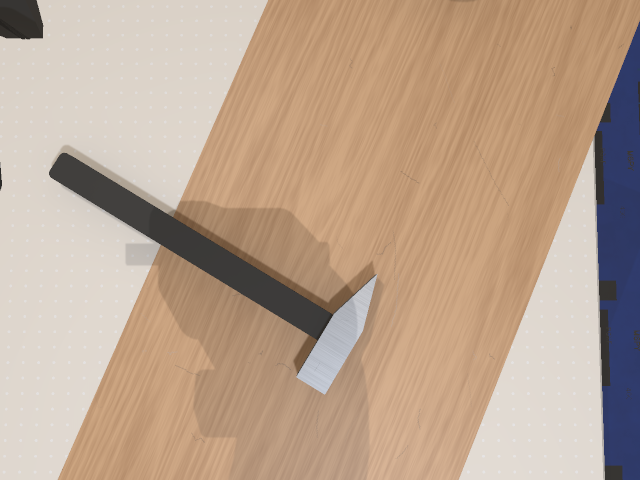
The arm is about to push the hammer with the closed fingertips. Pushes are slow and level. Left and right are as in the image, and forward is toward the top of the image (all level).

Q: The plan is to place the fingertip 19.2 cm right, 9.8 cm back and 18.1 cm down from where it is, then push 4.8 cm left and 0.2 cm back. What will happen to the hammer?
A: It slides, and turns counterclockwise by about 25° (seen from above).
